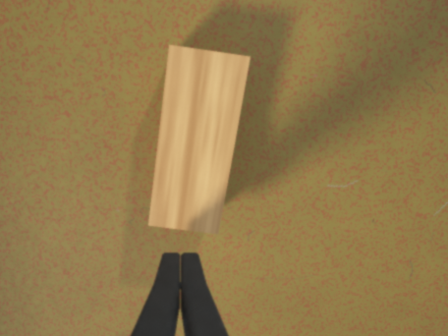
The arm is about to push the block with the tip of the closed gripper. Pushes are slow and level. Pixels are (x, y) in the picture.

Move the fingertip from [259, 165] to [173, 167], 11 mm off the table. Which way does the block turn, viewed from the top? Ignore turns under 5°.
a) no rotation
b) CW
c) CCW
b
